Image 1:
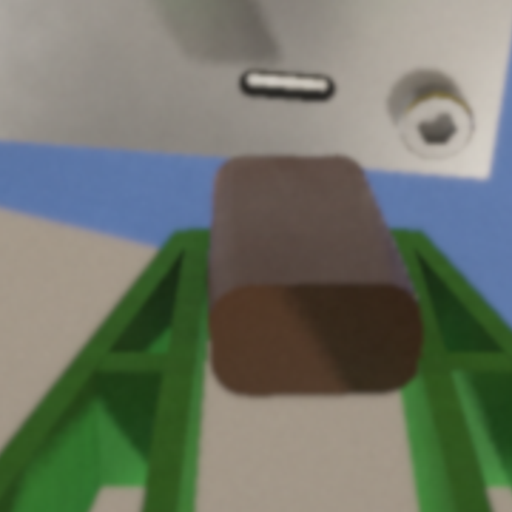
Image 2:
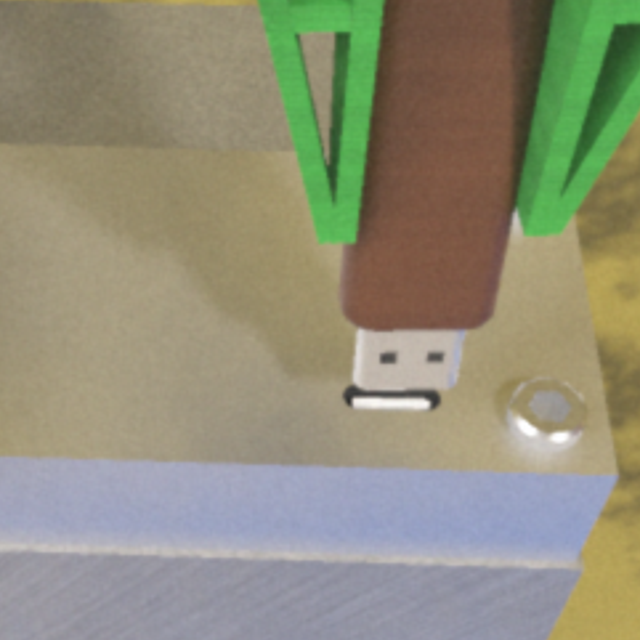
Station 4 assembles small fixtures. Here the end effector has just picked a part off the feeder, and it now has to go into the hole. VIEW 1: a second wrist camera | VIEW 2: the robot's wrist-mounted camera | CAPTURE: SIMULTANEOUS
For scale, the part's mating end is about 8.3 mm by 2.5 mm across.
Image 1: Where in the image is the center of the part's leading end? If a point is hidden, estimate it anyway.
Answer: (285, 168)
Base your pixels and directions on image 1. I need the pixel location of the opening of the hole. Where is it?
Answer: (287, 86)
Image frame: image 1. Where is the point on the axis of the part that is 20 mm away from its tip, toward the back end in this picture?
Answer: (300, 252)
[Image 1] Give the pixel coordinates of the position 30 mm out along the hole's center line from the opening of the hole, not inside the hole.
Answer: (295, 302)
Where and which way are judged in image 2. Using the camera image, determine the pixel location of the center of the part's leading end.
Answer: (404, 381)
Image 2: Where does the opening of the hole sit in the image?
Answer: (391, 397)
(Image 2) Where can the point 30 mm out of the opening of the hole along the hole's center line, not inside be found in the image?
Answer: (442, 122)
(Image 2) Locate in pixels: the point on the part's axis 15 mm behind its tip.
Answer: (428, 214)
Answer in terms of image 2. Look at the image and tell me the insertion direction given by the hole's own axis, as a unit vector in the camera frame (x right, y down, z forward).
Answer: [-0.01, 0.55, 0.84]
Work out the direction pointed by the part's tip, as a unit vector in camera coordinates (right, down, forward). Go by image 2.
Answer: [-0.02, 0.75, 0.66]
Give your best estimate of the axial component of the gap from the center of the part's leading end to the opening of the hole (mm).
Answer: 7
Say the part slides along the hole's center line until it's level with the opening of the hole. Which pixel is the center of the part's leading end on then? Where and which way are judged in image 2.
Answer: (394, 433)
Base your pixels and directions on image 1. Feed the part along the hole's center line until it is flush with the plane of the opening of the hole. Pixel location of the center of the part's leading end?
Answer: (284, 126)
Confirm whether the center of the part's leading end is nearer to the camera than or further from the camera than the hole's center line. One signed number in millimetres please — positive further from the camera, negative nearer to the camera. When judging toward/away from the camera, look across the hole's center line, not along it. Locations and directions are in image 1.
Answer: 4
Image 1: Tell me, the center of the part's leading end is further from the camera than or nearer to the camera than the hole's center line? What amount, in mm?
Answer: 4 mm further
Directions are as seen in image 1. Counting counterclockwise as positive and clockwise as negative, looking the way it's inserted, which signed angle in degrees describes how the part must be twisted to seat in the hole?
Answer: -5°
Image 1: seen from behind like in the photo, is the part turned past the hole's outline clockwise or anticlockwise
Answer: anticlockwise
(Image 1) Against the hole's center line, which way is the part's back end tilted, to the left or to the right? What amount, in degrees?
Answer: 2° right
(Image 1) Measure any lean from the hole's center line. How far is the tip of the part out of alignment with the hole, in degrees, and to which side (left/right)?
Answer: 2 degrees, left
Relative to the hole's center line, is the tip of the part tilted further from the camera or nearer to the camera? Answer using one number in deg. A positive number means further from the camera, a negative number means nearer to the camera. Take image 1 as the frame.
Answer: 15
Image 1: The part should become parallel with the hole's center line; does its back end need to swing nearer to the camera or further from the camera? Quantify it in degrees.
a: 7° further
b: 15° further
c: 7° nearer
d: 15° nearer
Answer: b
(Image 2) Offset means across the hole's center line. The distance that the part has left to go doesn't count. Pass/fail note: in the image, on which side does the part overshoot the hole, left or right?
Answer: Right
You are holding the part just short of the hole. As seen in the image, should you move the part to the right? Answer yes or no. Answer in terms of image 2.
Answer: No
